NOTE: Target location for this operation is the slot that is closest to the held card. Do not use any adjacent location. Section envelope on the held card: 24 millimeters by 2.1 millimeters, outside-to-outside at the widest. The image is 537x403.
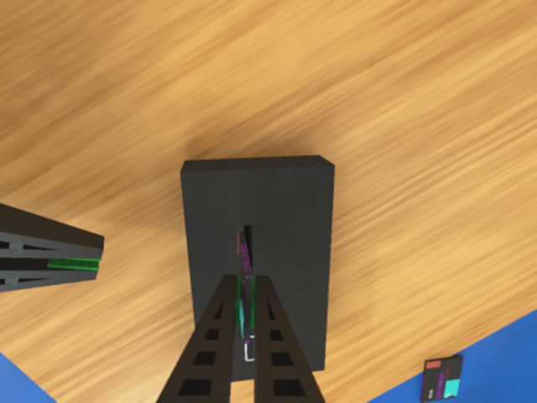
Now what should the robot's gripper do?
Turn the held card 3.4° counterclockwise, as seen from its tail end. Shift the held card 4 mm right and 4 mm away from the camera. Then push it straight in.

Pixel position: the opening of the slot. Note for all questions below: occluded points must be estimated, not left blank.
(248, 253)

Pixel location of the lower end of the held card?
(240, 259)

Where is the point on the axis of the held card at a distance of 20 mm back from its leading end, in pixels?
(244, 288)

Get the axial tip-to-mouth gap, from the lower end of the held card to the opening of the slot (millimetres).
11

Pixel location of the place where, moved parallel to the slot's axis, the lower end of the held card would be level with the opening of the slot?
(238, 246)

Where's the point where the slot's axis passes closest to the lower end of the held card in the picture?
(251, 266)
